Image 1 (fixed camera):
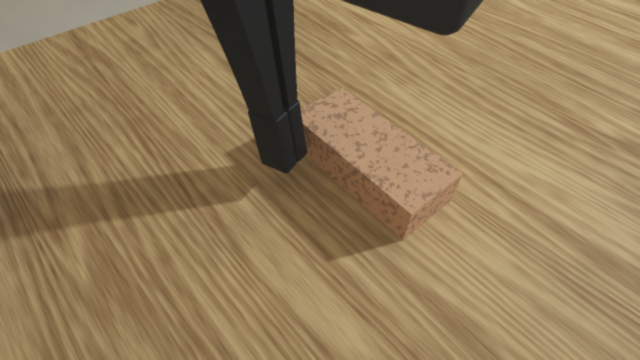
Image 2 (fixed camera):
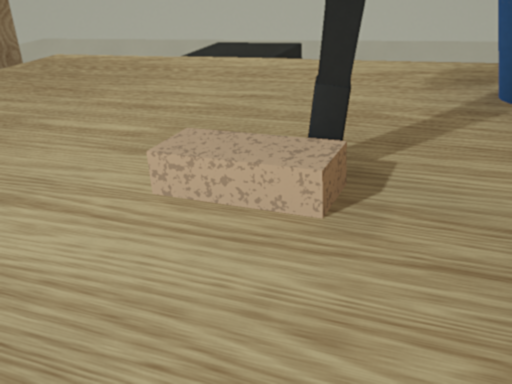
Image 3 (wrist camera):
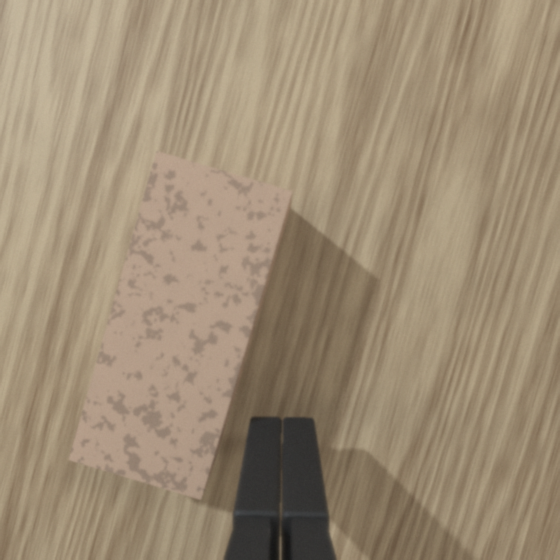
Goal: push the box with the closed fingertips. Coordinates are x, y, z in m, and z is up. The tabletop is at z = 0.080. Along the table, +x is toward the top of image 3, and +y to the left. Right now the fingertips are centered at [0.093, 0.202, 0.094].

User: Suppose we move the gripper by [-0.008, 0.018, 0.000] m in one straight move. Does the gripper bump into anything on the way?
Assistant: Yes

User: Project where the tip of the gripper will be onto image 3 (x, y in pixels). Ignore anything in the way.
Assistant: [225, 467]
